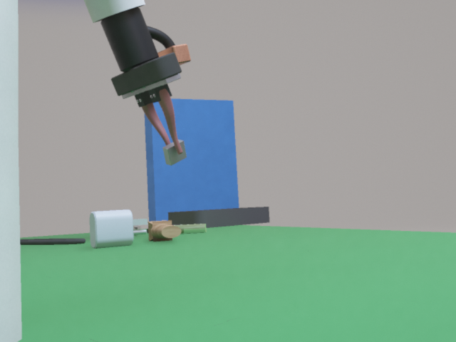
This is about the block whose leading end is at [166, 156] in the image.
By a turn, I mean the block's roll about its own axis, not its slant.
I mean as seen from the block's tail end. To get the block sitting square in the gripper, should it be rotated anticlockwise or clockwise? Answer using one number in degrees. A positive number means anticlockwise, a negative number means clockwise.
-18
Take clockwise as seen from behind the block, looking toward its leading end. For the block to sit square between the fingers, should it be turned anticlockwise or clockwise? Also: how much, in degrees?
18 degrees clockwise
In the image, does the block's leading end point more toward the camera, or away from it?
Toward
